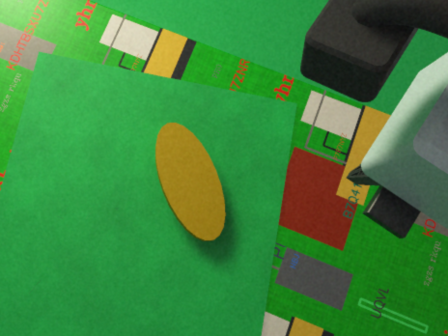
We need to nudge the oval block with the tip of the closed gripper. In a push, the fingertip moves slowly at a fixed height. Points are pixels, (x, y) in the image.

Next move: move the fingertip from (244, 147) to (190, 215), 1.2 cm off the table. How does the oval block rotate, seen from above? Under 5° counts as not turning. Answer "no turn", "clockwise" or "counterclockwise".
clockwise
